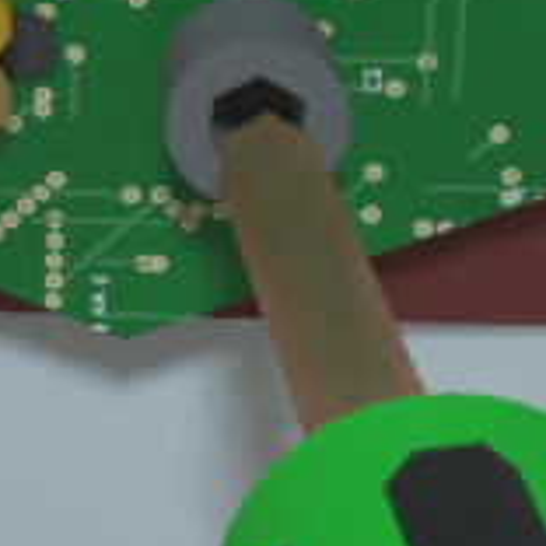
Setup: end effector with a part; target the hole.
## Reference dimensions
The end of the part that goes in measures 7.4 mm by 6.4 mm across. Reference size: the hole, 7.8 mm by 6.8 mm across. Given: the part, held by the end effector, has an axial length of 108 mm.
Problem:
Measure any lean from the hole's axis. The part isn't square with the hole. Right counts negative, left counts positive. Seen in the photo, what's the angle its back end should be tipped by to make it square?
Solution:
4°
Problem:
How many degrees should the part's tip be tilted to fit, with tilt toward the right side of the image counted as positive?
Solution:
4°
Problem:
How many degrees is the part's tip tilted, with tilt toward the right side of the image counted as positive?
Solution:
-4°
